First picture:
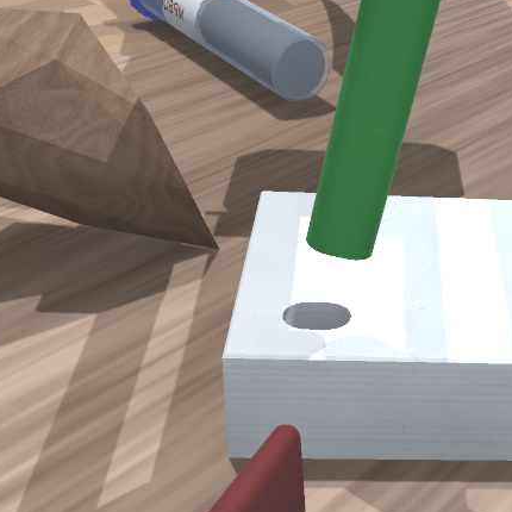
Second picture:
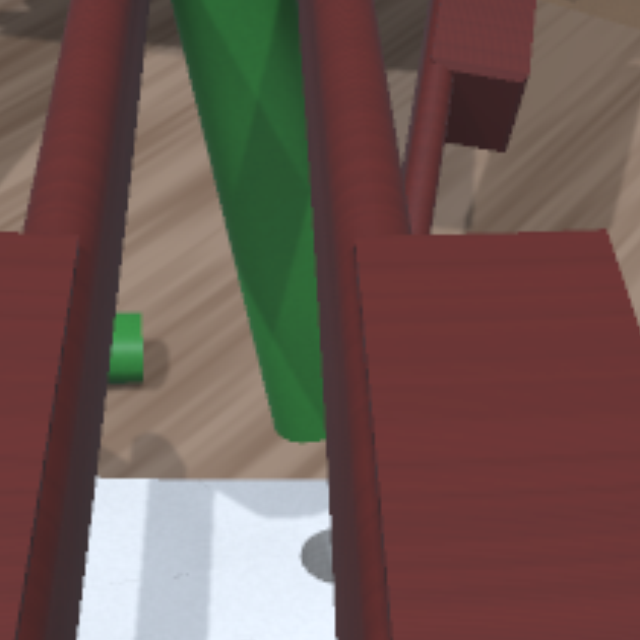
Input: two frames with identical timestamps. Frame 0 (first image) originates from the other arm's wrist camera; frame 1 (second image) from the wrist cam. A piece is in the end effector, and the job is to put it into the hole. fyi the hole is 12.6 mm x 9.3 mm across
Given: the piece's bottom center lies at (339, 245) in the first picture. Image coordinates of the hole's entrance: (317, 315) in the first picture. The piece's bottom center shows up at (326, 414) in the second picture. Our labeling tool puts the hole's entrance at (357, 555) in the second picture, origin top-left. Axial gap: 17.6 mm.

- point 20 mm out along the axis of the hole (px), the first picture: (316, 220)
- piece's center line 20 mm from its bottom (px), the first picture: (365, 141)
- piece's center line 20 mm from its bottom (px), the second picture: (295, 272)
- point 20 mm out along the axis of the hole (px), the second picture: (368, 424)
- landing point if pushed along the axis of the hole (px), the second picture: (319, 528)
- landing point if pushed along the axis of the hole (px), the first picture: (338, 329)

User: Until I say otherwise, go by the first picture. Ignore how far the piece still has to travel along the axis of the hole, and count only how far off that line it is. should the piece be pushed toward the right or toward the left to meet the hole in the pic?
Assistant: toward the left

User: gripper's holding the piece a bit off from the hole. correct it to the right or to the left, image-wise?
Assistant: to the left

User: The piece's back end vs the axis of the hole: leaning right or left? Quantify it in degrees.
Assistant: 12° right

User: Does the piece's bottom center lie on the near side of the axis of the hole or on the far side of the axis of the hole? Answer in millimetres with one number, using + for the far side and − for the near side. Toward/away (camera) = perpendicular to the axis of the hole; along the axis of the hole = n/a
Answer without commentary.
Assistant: -4.8

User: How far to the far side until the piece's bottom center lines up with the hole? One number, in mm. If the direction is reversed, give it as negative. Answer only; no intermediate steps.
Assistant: 4.8
